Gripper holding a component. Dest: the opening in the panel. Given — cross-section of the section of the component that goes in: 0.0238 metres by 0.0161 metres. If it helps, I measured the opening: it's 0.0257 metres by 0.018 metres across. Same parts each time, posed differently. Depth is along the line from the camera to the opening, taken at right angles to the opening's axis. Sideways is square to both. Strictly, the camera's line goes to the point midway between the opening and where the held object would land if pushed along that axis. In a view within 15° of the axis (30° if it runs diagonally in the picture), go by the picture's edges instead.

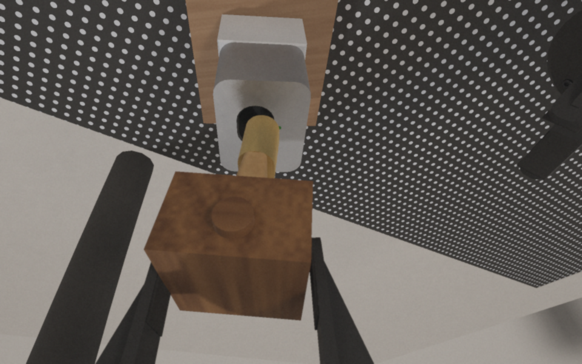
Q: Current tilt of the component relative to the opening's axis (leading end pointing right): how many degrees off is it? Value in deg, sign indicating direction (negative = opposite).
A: +7
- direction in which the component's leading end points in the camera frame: [0.07, -0.74, 0.66]

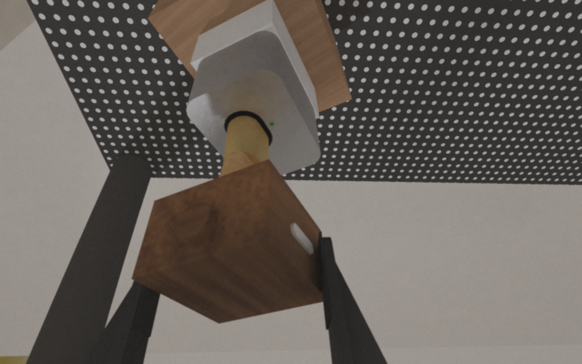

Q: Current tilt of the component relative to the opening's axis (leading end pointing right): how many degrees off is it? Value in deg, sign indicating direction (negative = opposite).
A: 0
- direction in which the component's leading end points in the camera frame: [-0.04, -0.74, 0.67]

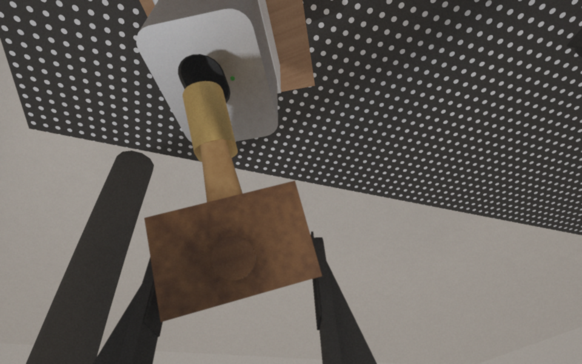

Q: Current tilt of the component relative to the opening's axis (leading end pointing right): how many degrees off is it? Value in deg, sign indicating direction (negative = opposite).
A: -22
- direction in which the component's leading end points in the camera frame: [-0.26, -0.93, 0.25]

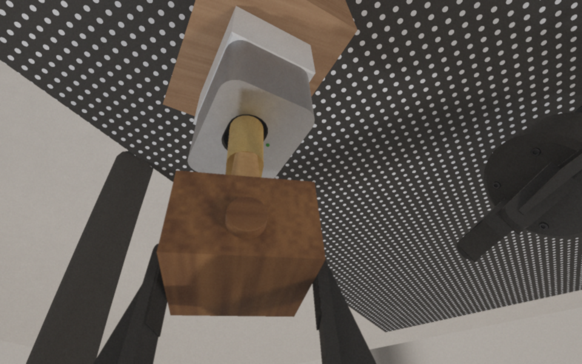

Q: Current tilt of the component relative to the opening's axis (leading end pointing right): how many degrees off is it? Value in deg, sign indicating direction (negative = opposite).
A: -1
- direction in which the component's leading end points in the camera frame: [-0.05, -0.74, 0.67]

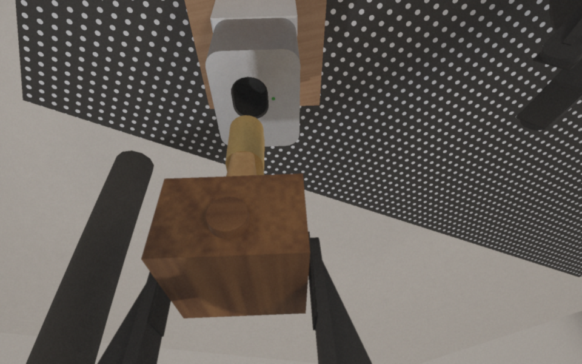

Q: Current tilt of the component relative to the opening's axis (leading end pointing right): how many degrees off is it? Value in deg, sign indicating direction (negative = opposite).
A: 0
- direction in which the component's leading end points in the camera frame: [-0.03, -0.74, 0.67]
